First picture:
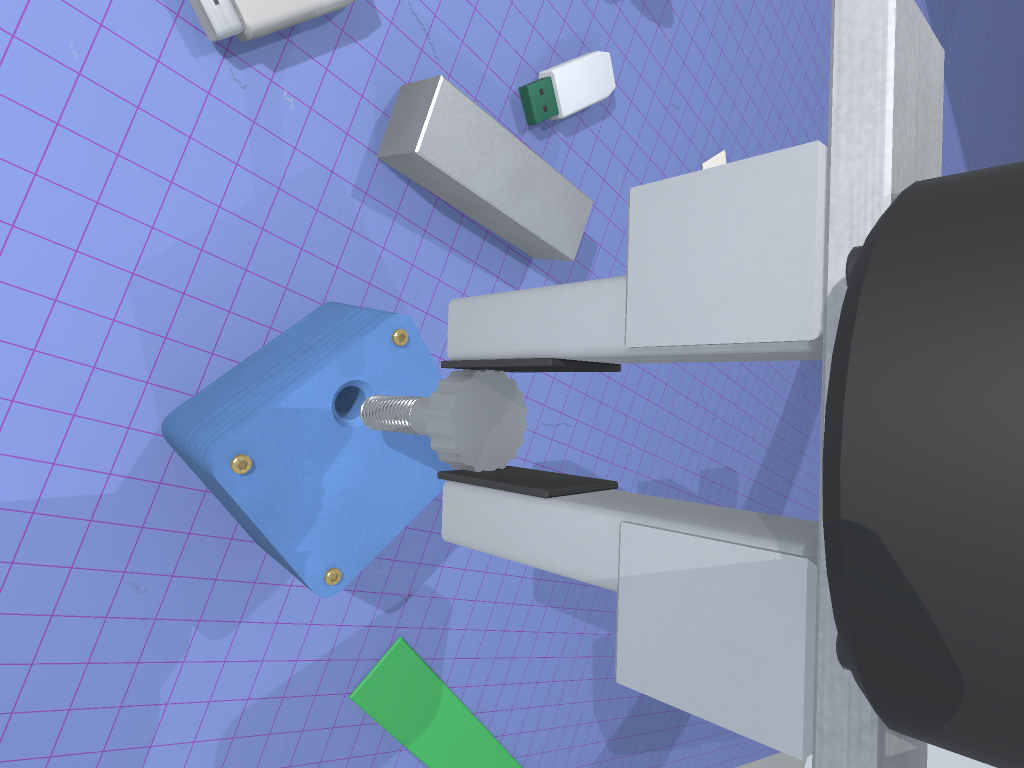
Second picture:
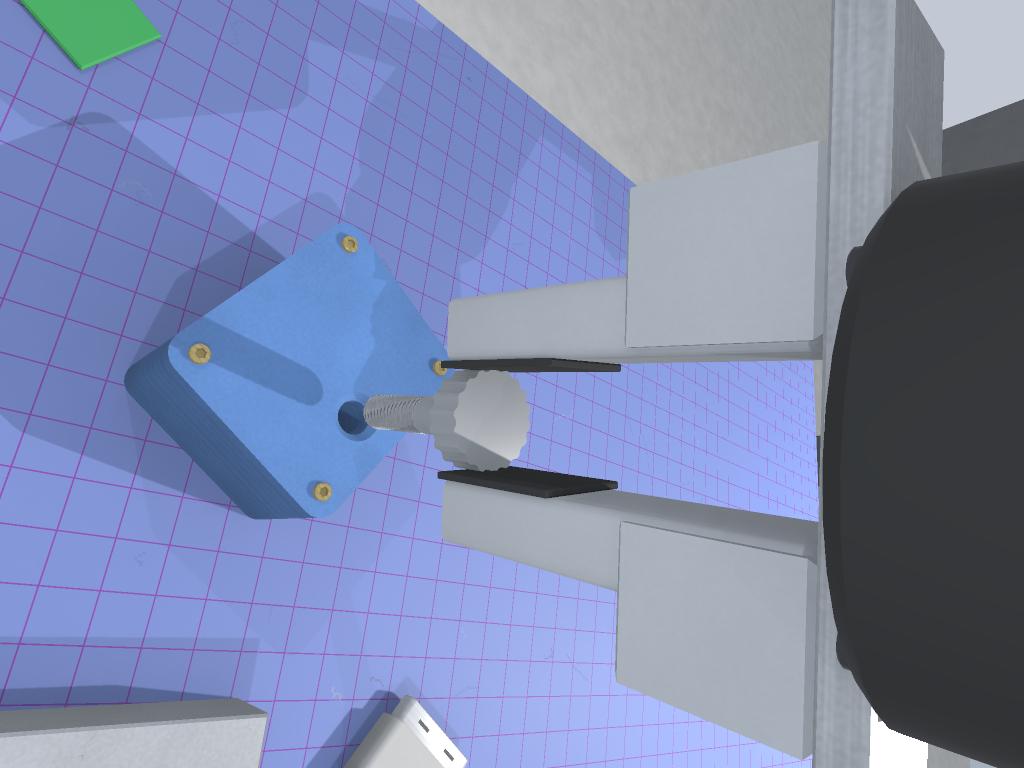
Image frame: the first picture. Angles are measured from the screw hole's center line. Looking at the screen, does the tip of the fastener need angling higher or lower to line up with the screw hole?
Higher
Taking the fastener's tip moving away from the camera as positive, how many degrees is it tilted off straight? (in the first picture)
4°
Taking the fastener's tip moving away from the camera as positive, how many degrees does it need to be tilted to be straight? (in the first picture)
-4°
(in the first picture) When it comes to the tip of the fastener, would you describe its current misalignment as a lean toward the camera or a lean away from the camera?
Away
